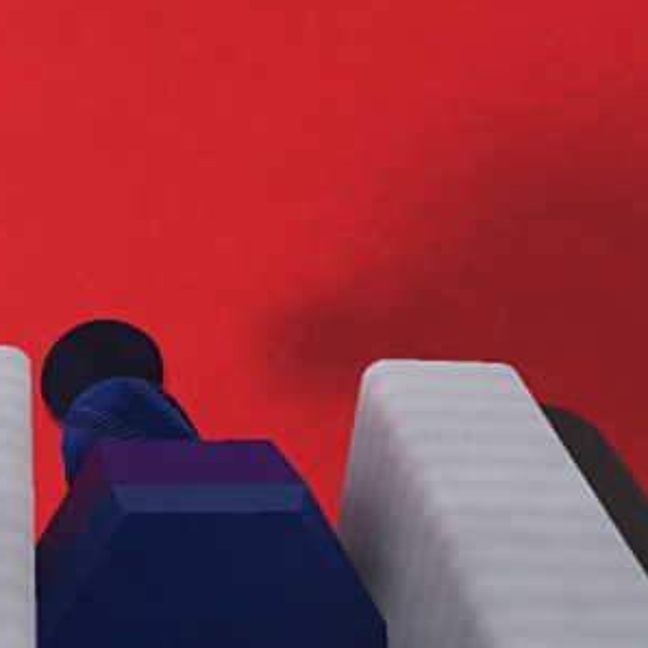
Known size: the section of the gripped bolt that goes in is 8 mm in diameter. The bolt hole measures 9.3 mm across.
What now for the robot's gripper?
It's lined up and straight, so guide it straight in.
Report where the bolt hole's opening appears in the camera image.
(104, 383)
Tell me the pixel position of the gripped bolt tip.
(125, 439)
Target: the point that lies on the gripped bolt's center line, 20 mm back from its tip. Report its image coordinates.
(165, 542)
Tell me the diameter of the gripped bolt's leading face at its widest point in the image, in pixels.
127
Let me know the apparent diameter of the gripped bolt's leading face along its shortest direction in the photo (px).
123
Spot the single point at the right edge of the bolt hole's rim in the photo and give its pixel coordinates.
(169, 382)
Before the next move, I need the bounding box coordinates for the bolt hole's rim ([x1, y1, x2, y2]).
[40, 319, 169, 445]
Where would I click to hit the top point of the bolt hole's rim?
(105, 319)
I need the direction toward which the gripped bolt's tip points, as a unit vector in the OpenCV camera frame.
[-0.03, -0.13, 0.99]
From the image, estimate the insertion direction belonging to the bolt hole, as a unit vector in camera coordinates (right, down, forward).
[-0.03, -0.13, 0.99]
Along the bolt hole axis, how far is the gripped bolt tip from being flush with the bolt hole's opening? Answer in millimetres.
Unclear from nearly end-on: probably 8 to 19 mm. A look from the side would help.
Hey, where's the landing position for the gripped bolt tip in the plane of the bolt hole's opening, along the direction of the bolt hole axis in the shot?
(105, 388)
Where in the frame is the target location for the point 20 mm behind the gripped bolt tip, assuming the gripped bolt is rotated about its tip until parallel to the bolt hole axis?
(164, 542)
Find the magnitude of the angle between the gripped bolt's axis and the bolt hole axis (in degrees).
0
